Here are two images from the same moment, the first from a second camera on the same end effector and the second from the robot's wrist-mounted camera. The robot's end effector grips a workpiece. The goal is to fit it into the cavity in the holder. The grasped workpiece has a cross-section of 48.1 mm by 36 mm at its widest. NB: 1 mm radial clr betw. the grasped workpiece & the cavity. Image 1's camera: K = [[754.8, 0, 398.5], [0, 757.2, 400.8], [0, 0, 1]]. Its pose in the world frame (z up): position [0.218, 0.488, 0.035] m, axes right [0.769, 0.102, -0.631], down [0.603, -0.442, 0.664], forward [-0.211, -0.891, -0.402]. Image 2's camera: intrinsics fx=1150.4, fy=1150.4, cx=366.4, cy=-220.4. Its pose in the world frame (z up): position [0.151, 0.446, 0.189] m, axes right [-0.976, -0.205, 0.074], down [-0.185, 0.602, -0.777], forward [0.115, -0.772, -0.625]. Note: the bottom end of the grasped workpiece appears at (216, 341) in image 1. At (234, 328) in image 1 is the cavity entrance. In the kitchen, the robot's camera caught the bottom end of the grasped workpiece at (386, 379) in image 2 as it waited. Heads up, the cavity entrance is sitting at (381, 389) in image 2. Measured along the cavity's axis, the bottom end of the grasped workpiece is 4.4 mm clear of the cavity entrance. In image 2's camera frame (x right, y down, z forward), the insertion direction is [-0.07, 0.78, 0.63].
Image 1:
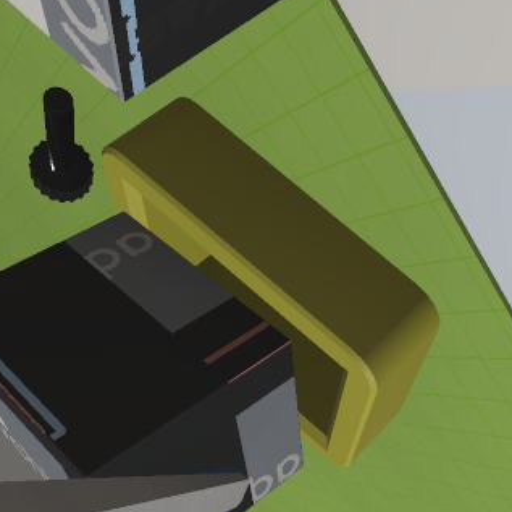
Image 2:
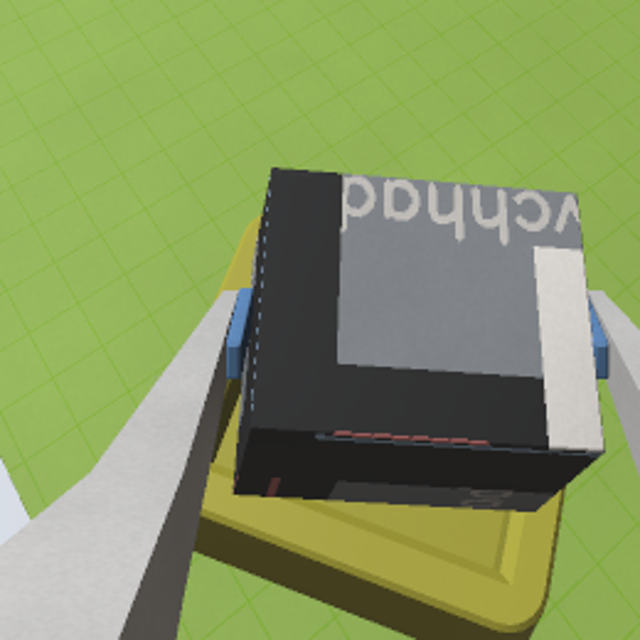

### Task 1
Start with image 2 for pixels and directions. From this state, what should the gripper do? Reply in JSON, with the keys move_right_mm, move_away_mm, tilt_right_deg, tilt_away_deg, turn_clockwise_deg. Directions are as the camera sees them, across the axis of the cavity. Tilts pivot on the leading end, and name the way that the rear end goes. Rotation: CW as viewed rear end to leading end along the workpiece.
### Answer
{"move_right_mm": -0.4, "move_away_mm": 0.2, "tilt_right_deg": -6, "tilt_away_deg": 7, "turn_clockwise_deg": 17}
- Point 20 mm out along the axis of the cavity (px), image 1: (158, 395)
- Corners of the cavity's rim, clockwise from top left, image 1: (130, 191), (338, 368), (320, 442), (155, 298)
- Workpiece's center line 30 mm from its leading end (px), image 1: (80, 426)
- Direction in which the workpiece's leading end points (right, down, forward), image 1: [0.69, -0.54, 0.48]
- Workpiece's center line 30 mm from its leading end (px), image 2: (418, 319)
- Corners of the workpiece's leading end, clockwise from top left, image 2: (252, 260), (518, 280), (534, 512), (232, 495)
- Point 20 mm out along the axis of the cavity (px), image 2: (392, 334)
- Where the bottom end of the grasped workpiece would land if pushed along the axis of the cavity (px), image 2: (384, 391)
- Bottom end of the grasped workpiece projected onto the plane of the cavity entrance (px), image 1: (233, 327)
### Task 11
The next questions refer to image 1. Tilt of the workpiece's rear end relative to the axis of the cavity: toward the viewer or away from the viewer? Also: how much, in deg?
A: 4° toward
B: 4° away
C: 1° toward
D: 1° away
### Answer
A
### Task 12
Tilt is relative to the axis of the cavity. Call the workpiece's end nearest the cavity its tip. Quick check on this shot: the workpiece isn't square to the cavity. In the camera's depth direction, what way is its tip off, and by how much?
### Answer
Away from the camera, 4°
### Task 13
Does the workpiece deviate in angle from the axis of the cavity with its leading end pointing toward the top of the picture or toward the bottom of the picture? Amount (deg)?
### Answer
Down, 8°
